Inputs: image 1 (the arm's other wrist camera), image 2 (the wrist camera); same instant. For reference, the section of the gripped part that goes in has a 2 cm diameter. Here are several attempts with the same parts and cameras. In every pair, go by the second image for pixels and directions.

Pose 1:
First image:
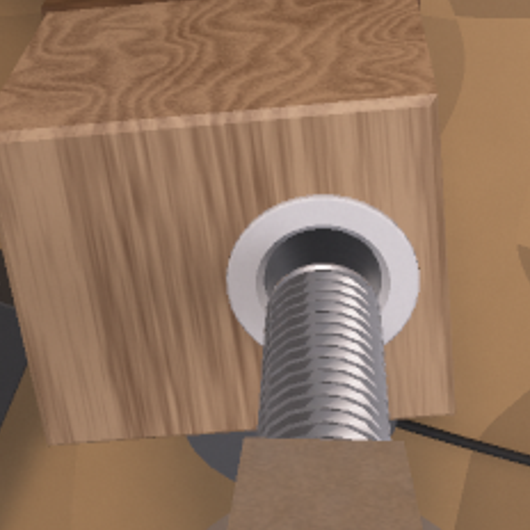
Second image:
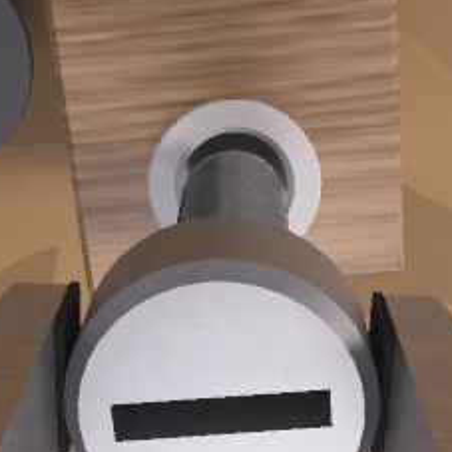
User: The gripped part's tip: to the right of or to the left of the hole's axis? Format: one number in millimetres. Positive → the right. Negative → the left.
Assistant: 0.0

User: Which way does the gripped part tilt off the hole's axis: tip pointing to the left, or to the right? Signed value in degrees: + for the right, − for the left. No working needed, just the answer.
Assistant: 0

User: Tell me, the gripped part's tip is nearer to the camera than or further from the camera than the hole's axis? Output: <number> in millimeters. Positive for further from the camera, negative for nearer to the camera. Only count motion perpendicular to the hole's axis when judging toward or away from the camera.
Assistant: 0.0

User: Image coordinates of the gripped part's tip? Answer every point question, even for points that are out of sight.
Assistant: (234, 199)

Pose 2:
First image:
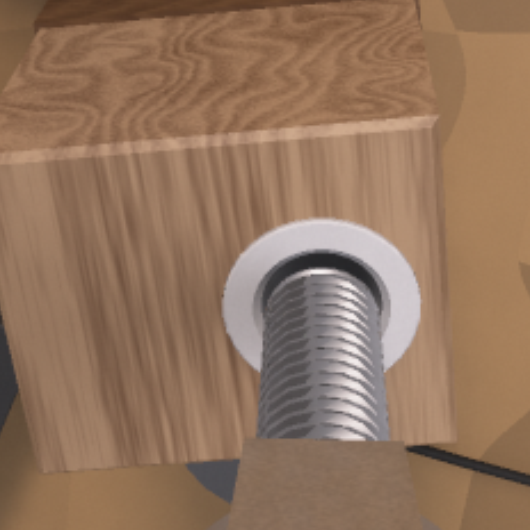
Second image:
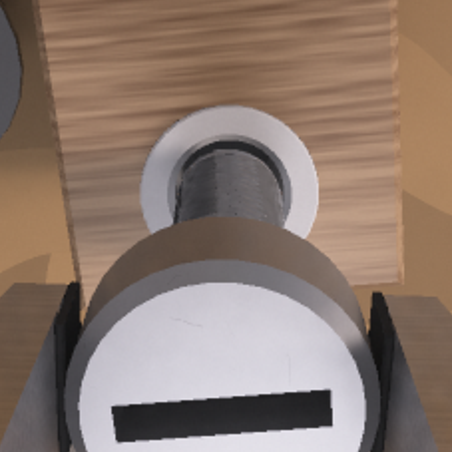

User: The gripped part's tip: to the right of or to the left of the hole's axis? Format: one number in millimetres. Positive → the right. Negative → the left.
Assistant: 0.0

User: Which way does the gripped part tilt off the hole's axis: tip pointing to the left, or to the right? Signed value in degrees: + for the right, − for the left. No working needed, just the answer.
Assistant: 0

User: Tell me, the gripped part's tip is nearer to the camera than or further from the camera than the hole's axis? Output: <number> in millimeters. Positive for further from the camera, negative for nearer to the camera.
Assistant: 0.0

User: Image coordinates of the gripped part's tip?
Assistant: (229, 198)

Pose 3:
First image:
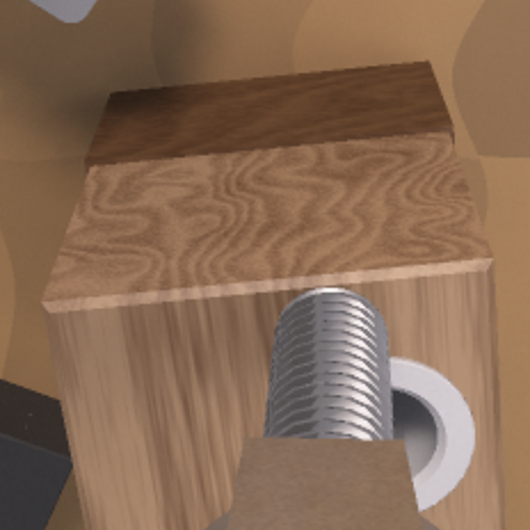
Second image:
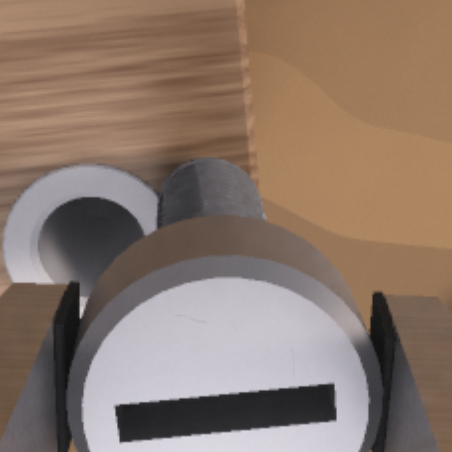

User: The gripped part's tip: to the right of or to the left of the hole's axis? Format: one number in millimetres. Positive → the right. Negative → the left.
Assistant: 21.9

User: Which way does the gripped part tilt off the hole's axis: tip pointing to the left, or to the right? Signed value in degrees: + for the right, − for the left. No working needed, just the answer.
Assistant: 1

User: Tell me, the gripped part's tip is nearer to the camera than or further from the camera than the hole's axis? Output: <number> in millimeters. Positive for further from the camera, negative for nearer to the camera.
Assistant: -10.1

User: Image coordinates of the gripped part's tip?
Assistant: (209, 206)

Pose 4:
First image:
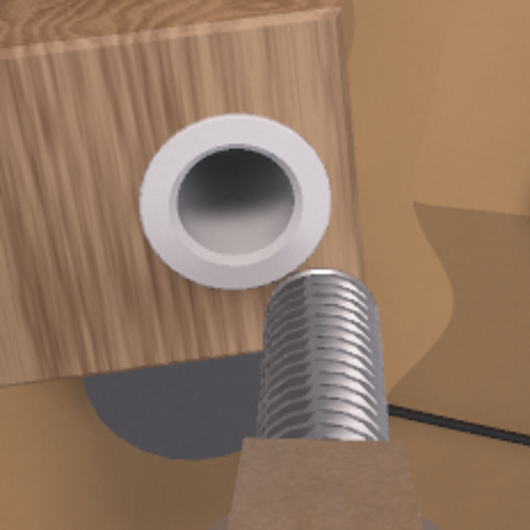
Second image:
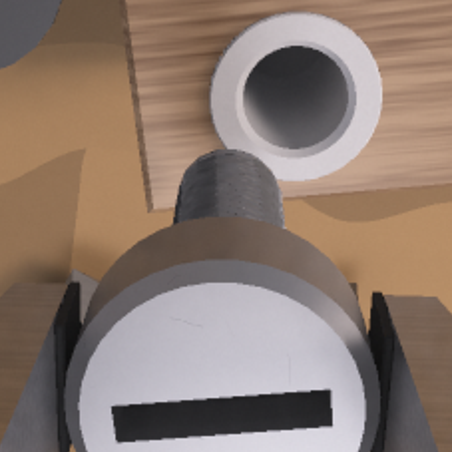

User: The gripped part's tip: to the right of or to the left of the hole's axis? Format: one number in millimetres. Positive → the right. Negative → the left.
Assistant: -14.9

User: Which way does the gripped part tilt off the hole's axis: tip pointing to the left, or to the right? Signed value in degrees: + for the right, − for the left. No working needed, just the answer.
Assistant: 1

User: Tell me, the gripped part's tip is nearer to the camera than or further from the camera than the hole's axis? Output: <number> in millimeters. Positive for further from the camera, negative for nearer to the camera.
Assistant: 11.4

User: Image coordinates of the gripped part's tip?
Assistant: (229, 198)

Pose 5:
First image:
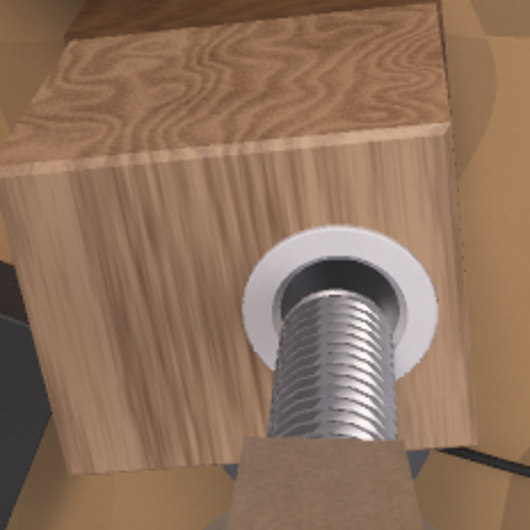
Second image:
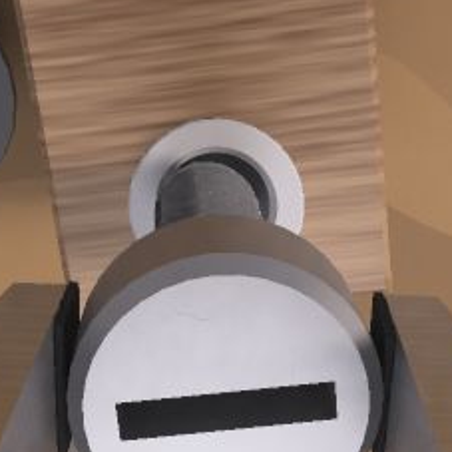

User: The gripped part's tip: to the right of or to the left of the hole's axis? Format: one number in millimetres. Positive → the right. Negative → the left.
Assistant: -1.8

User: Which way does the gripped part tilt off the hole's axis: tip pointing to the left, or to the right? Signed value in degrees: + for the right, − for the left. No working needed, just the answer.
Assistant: -3

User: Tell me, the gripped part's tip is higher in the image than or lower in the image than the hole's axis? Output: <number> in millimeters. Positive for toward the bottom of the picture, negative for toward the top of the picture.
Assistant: -0.5

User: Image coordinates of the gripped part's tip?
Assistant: (206, 211)
